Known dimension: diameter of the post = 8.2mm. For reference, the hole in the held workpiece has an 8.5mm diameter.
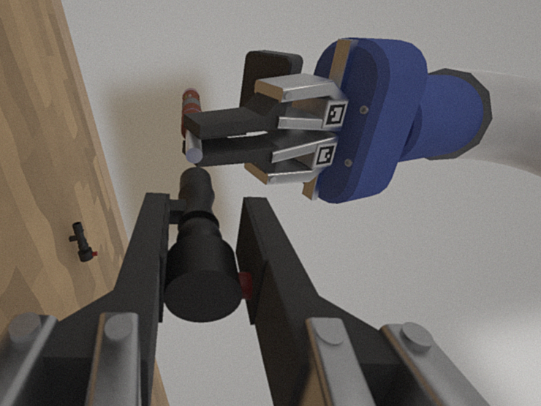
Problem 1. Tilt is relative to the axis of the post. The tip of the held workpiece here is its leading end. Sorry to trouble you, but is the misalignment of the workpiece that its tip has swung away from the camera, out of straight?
No
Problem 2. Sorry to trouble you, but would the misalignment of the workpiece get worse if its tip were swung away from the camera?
No
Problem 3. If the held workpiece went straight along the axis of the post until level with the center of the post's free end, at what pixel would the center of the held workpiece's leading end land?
[194, 155]
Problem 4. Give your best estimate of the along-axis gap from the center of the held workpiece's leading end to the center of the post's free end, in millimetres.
25.3 mm
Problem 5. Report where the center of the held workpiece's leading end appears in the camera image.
[195, 180]
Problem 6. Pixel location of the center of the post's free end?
[194, 155]
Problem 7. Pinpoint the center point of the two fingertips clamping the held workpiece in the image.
[204, 224]
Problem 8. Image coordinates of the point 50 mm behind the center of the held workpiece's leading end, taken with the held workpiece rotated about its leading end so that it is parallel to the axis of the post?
[200, 267]
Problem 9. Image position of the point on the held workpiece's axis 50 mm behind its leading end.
[201, 277]
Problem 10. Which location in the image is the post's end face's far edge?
[194, 163]
